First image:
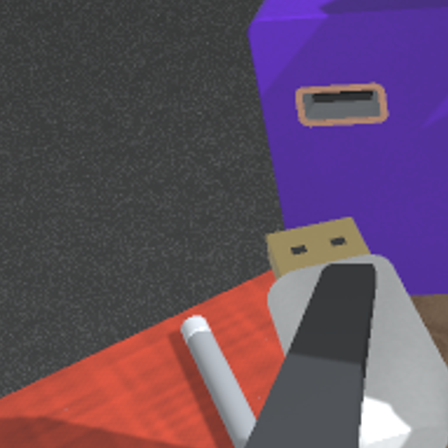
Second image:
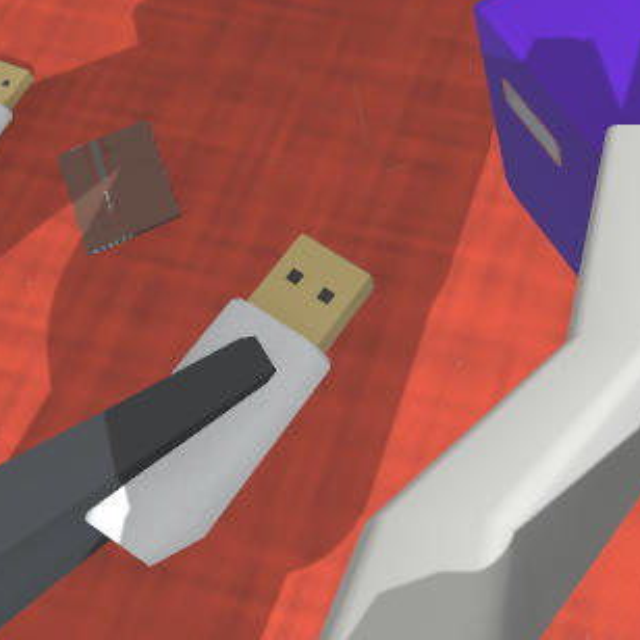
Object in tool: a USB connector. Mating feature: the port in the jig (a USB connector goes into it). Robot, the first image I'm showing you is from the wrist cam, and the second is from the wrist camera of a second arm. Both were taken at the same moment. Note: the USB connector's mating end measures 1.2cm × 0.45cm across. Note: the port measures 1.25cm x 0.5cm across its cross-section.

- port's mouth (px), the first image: [341, 105]
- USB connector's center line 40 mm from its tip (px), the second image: [137, 516]
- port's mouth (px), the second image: [532, 122]
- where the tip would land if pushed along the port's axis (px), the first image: [344, 126]
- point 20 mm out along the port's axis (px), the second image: [413, 196]

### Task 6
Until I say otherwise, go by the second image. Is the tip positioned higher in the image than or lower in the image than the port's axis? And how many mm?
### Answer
lower, 2 mm
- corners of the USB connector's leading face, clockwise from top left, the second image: [301, 231], [371, 274], [375, 286], [307, 244]
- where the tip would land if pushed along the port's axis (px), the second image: [533, 136]

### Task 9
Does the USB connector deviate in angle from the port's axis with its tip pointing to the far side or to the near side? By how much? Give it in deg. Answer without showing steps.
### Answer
far side, 11°

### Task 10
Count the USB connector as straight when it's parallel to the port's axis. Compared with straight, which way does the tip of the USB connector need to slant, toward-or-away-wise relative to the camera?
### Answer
Toward the camera
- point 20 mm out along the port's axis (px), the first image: [321, 166]

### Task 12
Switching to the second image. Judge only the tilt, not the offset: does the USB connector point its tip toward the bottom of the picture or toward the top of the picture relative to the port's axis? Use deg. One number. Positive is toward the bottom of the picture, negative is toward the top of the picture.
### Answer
-20

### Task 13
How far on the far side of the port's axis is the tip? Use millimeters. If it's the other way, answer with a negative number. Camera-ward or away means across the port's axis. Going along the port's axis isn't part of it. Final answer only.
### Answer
4

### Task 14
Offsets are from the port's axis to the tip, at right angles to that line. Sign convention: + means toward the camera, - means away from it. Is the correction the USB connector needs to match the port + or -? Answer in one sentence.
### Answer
The correction is +.
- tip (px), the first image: [310, 238]
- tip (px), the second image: [338, 259]

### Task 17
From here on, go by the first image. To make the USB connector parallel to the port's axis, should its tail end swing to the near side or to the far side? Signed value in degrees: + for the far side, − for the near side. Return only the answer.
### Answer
9

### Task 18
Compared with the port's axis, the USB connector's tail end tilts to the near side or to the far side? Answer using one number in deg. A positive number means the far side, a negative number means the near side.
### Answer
-9
